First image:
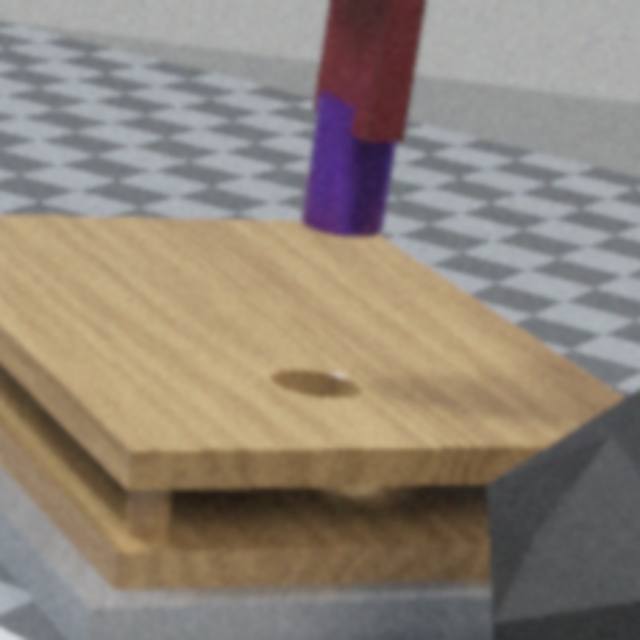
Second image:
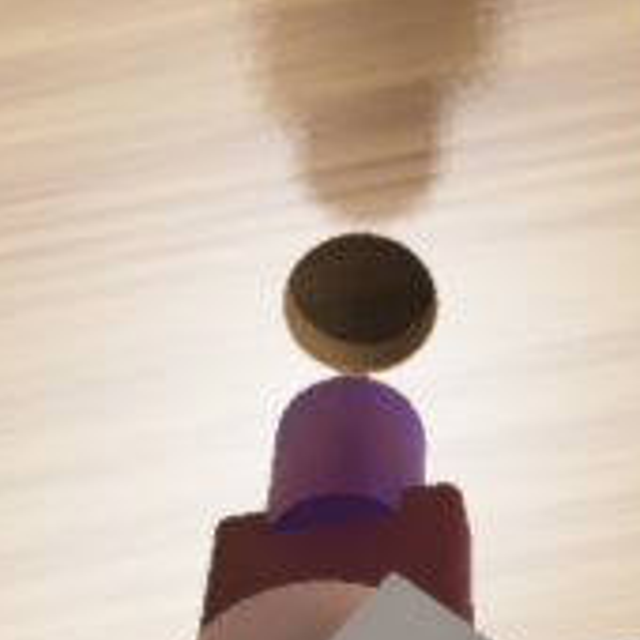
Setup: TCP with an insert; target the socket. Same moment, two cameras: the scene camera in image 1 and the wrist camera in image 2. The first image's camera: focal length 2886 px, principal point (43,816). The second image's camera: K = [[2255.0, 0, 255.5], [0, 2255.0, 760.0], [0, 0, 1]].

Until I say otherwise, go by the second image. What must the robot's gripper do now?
It's lined up and straight, so slide it straight in.
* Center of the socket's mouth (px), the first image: (316,383)
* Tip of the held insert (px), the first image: (341,227)
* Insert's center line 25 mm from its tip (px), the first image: (374,20)
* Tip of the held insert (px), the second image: (350,438)
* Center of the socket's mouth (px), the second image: (360,305)
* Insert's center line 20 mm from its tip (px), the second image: (338,603)
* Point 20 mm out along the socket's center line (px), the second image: (350,439)
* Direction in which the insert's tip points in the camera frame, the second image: [0.07, -0.61, 0.79]
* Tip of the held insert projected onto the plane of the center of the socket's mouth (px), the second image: (360,305)
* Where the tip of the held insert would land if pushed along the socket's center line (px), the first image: (316,383)
